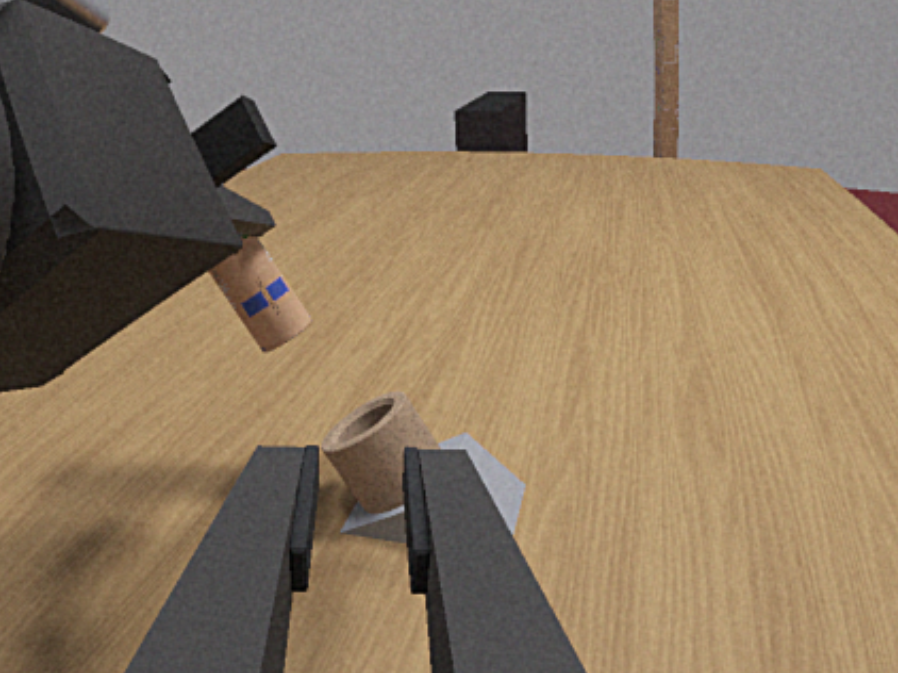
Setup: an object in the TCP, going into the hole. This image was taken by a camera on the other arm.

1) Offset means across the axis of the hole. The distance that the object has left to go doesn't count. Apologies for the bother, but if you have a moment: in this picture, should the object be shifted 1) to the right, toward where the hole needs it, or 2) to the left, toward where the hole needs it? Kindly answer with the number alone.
1
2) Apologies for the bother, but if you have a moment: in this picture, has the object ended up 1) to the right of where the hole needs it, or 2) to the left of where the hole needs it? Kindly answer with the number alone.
2
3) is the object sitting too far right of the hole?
no
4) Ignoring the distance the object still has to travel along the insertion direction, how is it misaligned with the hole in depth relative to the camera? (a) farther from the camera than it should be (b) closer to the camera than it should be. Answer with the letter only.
a
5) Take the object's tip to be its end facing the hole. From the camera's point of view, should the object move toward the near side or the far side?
Toward the near side.
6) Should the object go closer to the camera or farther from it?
Closer
